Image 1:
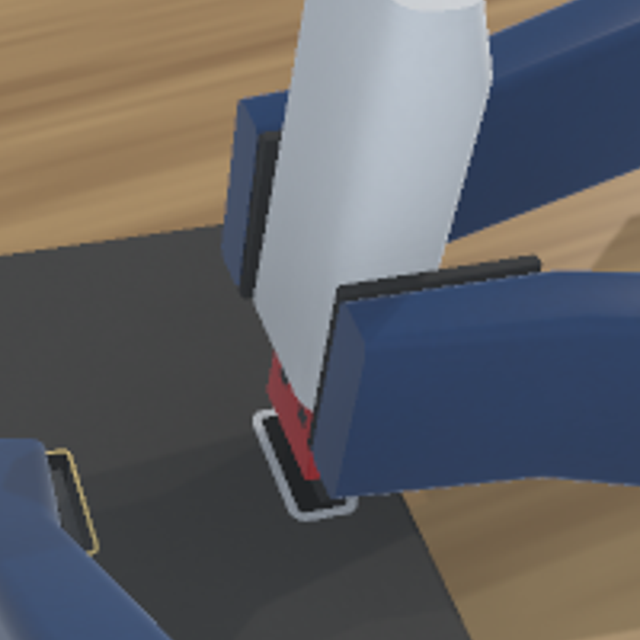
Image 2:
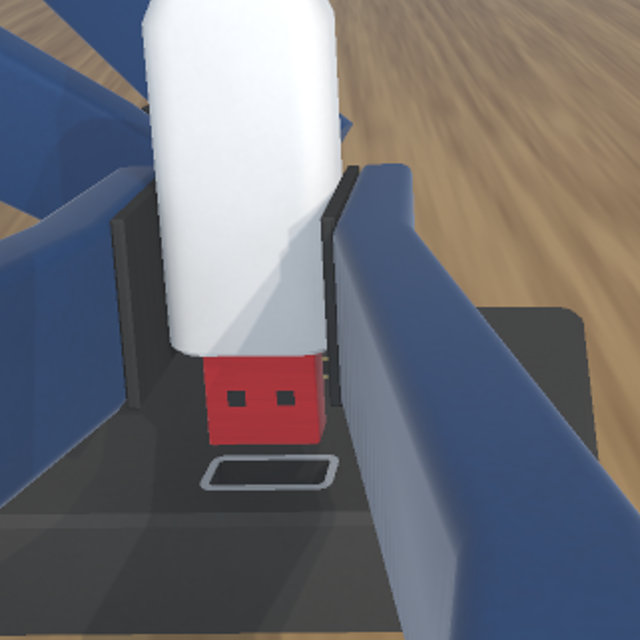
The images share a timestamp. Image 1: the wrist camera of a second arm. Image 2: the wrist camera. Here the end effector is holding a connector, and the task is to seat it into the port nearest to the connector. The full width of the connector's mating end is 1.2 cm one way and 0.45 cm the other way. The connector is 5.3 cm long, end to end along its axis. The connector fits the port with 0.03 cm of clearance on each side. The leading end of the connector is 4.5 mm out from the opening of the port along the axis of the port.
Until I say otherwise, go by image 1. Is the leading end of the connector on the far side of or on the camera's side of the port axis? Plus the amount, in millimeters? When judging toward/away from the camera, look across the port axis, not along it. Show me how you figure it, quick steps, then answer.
Image 1: leading end at (306, 431), port at (303, 460)
Image 2: leading end at (268, 434), port at (270, 472)
Let g be the gap along the axis, d the offset away from image 1's camera, and s the offset to the right in image 1
s ≈ -0.2 mm
In image 1 it looks 2.8 mm out along the axis: 0.65 g + 0.76 d = 2.8
In image 2 it looks 4.0 mm out along the axis: 0.86 g - 0.33 d - 0.38 s = 4.0
Solving: g = 4.5 mm, d = -0.2 mm
Answer: 0.2 mm to the camera's side
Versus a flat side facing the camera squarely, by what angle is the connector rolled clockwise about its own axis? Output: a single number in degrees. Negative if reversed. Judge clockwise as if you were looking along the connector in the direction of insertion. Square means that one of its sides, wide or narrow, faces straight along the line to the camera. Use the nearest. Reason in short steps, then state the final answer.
Across its leading end, its midline runs from (284, 435) to (328, 428)
Square to the camera, that would run from (283, 426) to (329, 437)
So it's rolled about 29° counterclockwise
Answer: -29
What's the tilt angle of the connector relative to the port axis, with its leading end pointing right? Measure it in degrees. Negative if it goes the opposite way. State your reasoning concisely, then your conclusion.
Leading end at (306, 431)
30 mm back along its center line: (359, 197)
If it were straight, that would be at (350, 198)
The difference has a component of 8.5 px right
At about 11.98 px/mm, that's 8.5 / 11.98 = 0.7 mm
Its tail end leans asin(0.7 / 30) = 1° that way, so its leading end points left
Answer: -1
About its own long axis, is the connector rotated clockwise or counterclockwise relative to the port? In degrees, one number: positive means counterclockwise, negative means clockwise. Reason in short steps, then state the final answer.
Across its leading end, its midline runs from (284, 435) to (328, 428)
Matched to the port, that would run from (284, 435) to (328, 428)
So it's rolled about 0°
Answer: 0
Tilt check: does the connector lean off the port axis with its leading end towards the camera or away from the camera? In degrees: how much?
1° towards
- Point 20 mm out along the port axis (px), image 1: (330, 319)
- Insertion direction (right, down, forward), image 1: [-0.04, 0.70, 0.71]
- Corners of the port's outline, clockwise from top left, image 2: (220, 460), (331, 459), (323, 484), (207, 485)
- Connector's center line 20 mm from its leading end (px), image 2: (257, 266)
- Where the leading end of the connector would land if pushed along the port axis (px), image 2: (271, 471)
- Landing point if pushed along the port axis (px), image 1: (301, 461)
